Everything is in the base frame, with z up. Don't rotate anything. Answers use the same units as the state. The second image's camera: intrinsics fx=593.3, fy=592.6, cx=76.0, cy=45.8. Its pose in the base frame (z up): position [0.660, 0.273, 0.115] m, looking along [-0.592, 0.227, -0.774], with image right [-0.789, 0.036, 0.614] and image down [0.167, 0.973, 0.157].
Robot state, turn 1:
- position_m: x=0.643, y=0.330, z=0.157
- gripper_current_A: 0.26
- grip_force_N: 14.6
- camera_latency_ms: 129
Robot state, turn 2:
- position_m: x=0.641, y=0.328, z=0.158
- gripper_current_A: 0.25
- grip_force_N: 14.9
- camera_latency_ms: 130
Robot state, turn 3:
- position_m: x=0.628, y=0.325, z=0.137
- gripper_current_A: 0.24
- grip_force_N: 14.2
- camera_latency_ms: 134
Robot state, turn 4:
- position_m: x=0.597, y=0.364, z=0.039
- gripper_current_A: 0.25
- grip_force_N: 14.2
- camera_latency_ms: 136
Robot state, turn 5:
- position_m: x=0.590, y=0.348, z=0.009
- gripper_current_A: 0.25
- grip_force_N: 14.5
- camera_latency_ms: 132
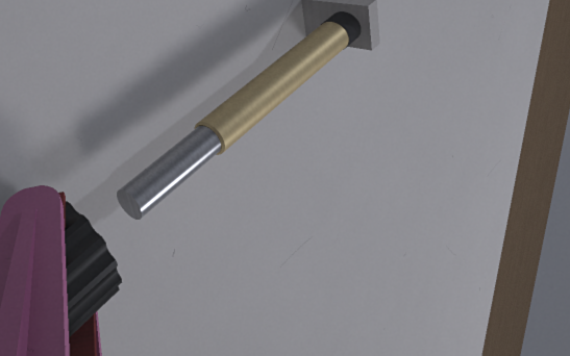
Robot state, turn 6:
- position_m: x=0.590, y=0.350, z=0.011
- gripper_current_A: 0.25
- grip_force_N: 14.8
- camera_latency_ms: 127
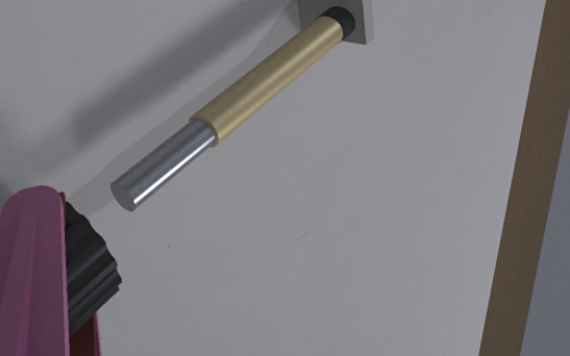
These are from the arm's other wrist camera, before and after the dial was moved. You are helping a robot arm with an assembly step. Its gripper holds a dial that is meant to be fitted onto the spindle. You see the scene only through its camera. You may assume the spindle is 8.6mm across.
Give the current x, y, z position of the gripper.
x=0.590, y=0.350, z=0.011

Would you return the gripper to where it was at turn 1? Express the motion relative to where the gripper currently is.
x=0.053, y=-0.020, z=0.146
